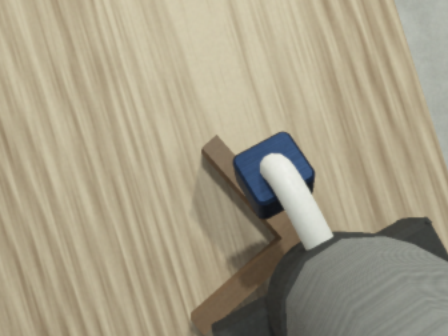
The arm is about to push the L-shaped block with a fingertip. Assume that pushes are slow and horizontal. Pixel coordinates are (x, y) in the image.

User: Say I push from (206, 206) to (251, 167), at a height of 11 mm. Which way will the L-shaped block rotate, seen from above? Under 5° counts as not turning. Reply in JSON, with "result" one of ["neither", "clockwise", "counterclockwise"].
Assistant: {"result": "clockwise"}
